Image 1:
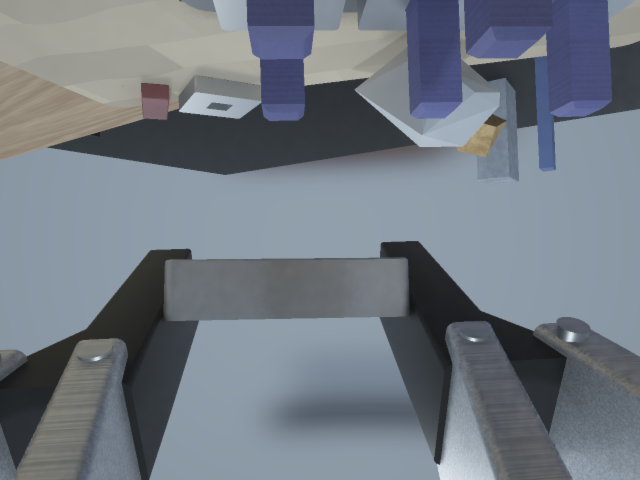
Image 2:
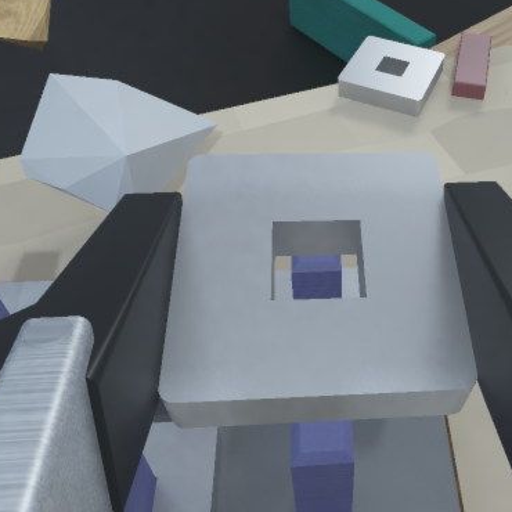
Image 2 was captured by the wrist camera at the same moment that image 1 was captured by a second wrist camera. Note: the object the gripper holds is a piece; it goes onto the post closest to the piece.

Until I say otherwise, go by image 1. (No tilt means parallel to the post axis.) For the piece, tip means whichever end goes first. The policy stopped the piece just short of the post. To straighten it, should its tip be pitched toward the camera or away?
Its tip should be pitched toward the camera.
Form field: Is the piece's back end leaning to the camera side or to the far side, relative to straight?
The back end leans 6° to the camera side.
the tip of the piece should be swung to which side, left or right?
left
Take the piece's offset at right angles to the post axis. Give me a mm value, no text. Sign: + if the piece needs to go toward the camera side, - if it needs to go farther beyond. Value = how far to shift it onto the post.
3.1
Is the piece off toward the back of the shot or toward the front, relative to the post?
Toward the back
